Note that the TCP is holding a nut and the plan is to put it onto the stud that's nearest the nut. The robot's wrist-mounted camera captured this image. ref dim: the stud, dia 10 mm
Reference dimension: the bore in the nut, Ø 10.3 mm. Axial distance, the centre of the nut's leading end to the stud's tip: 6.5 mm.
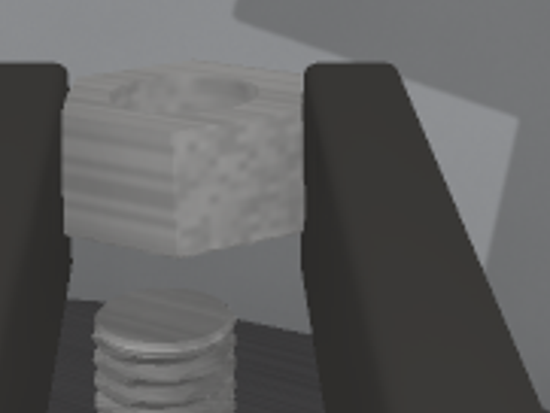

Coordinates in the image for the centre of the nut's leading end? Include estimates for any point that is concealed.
[188, 212]
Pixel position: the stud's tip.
[163, 314]
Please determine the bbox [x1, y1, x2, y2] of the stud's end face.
[93, 286, 233, 344]
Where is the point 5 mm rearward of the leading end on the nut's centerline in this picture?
[185, 142]
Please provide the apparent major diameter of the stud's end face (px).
140 px
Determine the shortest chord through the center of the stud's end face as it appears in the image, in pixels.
59 px
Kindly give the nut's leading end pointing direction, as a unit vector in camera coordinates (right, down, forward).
[0.04, 0.98, 0.20]
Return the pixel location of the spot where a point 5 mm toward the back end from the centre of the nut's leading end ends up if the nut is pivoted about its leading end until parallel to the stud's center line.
[187, 143]
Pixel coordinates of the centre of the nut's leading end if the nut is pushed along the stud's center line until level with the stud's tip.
[189, 300]
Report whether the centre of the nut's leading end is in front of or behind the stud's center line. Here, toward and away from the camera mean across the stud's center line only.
Behind
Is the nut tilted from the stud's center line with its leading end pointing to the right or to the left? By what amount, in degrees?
Right, 1°
